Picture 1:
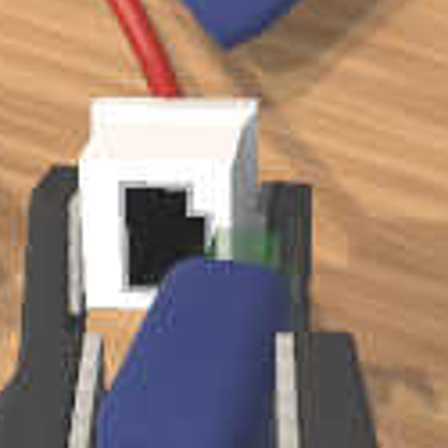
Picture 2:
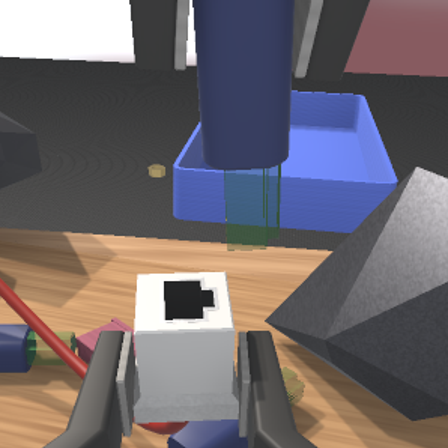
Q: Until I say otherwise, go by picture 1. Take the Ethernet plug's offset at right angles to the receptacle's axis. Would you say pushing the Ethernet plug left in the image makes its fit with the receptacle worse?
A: No
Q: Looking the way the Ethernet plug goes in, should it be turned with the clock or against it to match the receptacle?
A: Against it
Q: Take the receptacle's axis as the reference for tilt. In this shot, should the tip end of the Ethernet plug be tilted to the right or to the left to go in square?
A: It should be tilted to the left.
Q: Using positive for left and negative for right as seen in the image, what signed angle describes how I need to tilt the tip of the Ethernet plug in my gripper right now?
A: 3°
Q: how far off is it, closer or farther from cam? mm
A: closer, 3.4 mm
